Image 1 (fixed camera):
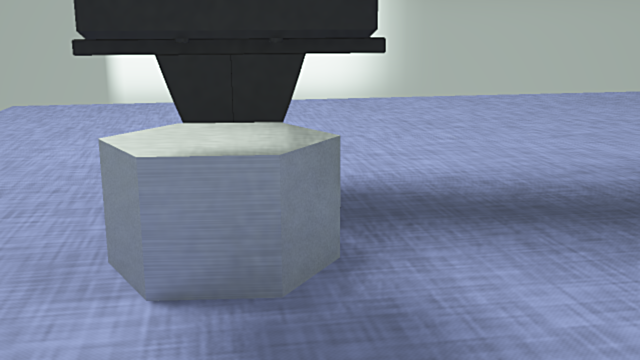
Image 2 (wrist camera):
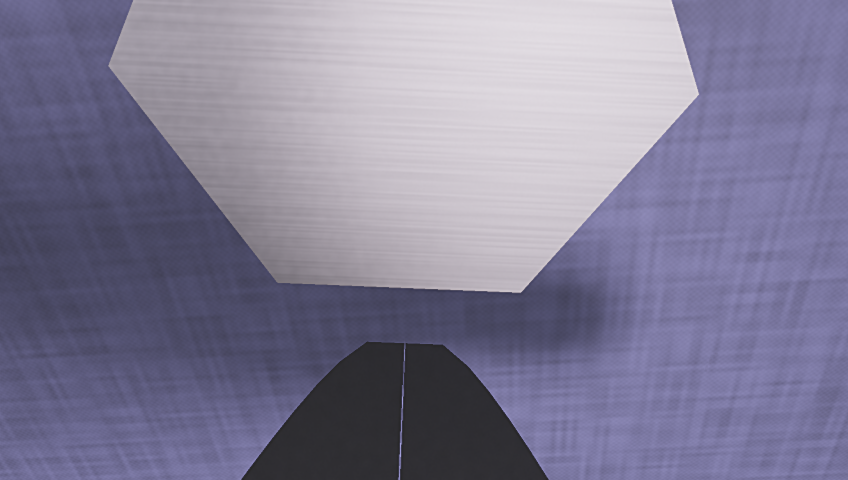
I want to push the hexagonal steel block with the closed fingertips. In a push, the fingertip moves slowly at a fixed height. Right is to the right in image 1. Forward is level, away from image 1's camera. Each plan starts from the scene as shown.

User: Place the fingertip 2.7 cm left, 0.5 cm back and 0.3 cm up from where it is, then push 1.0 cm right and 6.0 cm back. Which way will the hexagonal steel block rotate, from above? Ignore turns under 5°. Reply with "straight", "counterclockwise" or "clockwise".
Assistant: counterclockwise

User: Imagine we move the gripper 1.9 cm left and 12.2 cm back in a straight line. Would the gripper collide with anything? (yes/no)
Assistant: yes

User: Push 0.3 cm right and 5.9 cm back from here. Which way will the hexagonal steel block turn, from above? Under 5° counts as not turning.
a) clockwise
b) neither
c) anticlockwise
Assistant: b
